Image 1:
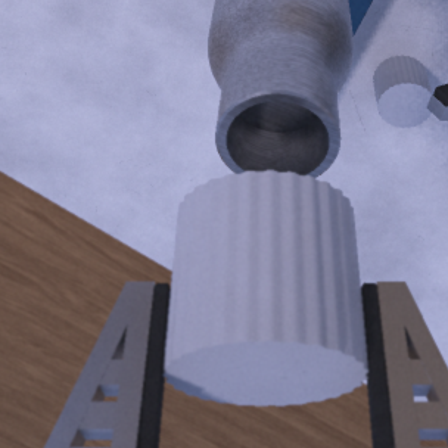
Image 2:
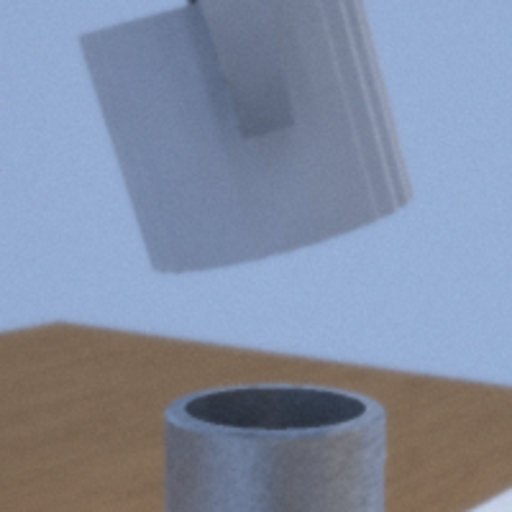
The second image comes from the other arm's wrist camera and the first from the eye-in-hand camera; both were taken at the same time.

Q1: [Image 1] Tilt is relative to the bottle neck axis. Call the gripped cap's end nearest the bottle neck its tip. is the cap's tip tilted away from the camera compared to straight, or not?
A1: no

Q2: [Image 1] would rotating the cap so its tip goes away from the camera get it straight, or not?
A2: yes
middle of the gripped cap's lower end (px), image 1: (265,215)
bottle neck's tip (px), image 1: (277,142)
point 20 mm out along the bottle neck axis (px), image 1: (275,226)
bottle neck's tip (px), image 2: (276,407)
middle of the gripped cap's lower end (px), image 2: (283,229)
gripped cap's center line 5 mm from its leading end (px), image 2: (270,182)
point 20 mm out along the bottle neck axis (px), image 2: (277,216)
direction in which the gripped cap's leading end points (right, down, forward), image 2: [0.25, 0.93, 0.28]
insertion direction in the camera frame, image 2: [-0.03, 0.98, 0.20]
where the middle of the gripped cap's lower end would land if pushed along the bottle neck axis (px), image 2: (282,403)
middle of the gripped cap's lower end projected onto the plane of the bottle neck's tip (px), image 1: (269,138)

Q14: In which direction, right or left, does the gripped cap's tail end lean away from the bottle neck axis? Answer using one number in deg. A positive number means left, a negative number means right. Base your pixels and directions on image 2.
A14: 16

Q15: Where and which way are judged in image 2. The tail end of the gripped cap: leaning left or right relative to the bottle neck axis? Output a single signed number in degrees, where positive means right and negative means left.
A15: -16
